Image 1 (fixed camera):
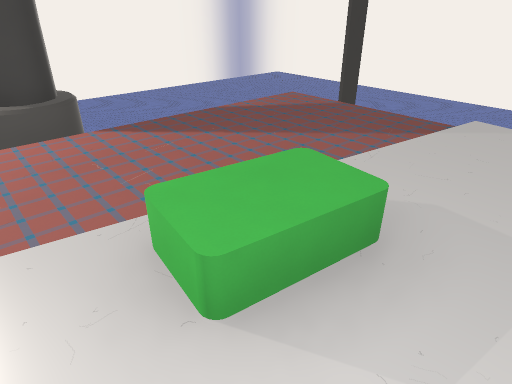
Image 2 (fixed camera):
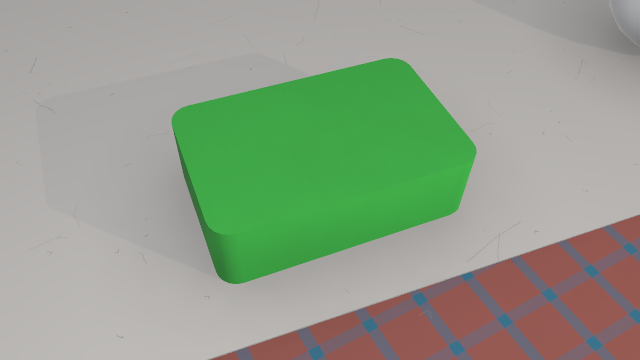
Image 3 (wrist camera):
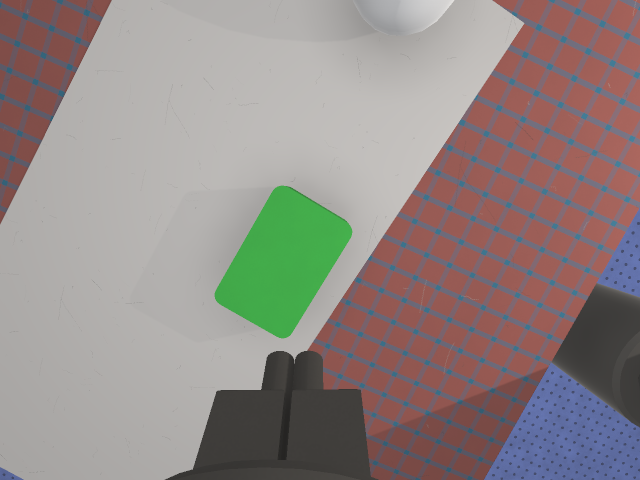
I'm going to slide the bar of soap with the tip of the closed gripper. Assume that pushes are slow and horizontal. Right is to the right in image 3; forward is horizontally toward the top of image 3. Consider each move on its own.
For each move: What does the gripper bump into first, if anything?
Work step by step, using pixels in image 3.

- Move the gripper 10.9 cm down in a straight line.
Path of the gripper's tip: [295, 363] to [308, 283]
Height above the table: 13.2 cm to 2.3 cm
After 10.3 cm, a finger hits the bar of soap at [315, 293].
Answer: The bar of soap

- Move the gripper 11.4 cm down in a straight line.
Path of the gripper's tip: [295, 363] to [308, 281]
Height above the table: 13.2 cm to 1.8 cm
After 10.4 cm, a finger hits the bar of soap at [300, 293].
Answer: The bar of soap
